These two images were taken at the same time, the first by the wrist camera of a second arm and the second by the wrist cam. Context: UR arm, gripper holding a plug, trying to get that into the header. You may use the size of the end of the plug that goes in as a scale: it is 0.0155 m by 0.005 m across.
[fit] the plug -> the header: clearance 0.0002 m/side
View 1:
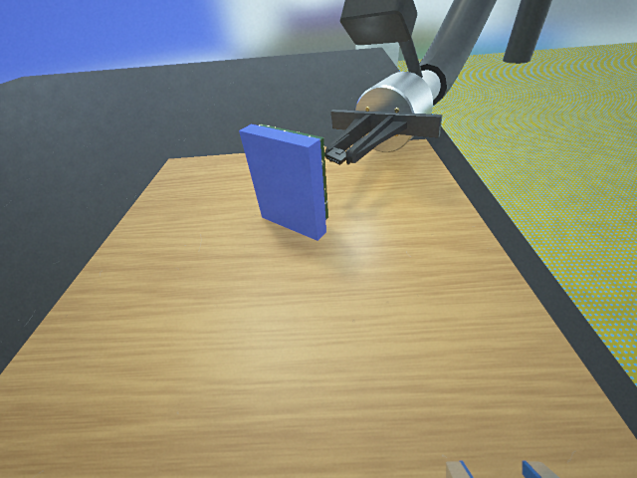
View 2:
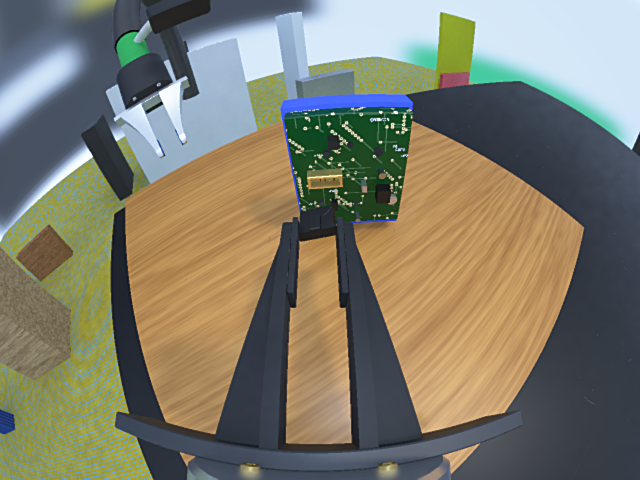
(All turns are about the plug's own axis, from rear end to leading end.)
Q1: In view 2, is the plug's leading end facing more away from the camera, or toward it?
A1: Away
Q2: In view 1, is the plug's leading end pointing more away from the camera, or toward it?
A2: Toward
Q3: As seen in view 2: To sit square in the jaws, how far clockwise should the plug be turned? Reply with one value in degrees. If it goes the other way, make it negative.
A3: +16
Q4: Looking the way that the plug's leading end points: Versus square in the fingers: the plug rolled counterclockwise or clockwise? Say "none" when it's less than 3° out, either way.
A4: Counterclockwise
